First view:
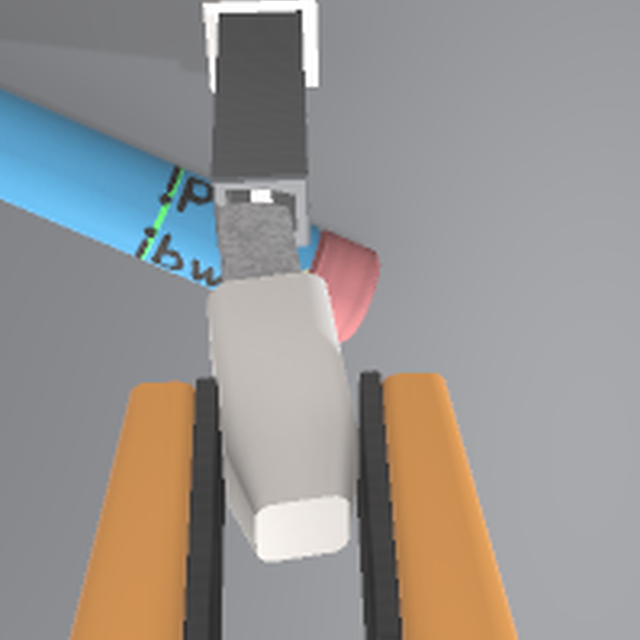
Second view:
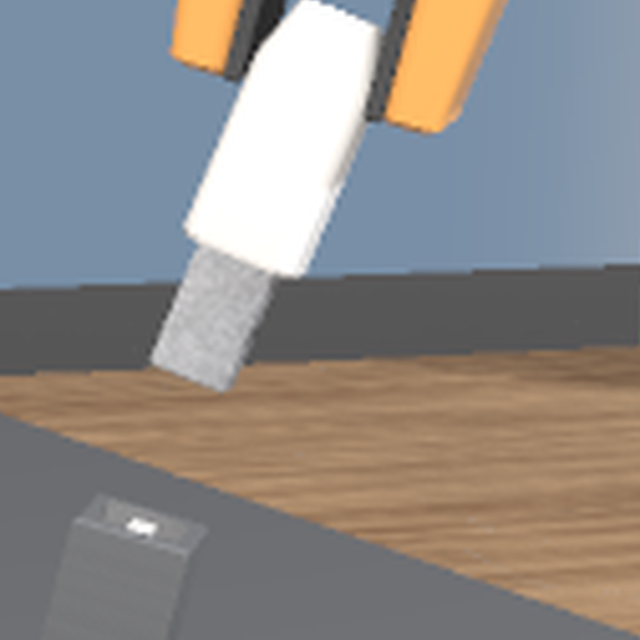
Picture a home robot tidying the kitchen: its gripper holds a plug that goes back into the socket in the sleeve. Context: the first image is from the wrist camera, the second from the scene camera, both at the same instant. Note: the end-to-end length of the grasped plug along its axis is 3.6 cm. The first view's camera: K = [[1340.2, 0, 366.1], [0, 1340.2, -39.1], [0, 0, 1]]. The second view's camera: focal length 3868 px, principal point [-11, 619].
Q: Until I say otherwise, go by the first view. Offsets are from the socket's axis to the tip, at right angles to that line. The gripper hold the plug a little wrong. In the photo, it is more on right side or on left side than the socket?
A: Left side
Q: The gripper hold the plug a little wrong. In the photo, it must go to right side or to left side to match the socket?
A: Right side
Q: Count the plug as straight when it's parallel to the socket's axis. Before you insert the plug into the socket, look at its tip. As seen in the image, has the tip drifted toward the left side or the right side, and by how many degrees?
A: The left side, 7 degrees
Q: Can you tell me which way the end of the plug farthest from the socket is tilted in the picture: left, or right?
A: Right
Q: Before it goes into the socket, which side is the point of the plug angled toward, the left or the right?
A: It's angled toward the left.
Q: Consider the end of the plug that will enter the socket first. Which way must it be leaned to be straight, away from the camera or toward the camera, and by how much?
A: Toward the camera, 6°
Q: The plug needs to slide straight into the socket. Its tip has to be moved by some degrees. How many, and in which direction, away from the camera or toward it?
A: 6 degrees, toward the camera.
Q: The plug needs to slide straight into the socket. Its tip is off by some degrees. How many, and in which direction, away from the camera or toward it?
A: 6 degrees, away from the camera.
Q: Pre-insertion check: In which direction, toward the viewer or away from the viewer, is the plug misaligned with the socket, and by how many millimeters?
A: Toward the viewer, 10.5 mm
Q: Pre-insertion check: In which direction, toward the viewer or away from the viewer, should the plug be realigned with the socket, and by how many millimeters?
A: Away from the viewer, 10.5 mm
